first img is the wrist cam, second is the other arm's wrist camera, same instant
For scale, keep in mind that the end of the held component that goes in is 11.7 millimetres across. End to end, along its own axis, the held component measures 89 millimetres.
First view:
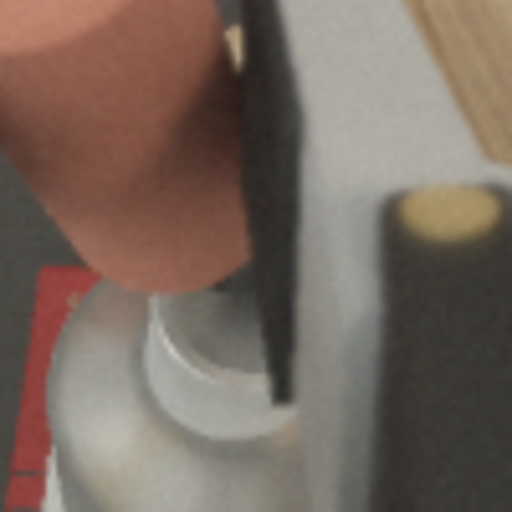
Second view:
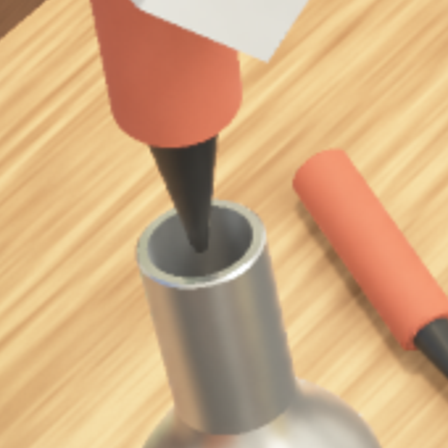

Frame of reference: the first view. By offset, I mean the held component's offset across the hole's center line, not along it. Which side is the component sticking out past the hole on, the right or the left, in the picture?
left
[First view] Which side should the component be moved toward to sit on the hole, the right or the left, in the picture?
right
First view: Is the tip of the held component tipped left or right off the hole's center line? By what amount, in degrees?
right, 10°
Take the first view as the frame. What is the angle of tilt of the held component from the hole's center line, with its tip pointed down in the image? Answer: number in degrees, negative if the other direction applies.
1
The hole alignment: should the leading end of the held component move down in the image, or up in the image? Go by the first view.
down
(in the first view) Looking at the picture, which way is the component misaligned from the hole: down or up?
Up
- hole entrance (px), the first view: [253, 297]
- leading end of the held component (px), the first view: [216, 280]
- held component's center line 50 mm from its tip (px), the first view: [129, 121]
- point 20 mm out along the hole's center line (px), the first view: [269, 246]
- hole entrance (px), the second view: [199, 241]
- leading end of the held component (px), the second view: [200, 246]
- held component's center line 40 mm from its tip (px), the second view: [168, 46]
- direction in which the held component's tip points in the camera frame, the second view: [0.10, 0.59, 0.80]
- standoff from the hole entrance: 2.2 mm
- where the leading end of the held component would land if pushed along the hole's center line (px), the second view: [202, 258]
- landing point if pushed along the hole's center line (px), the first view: [215, 285]
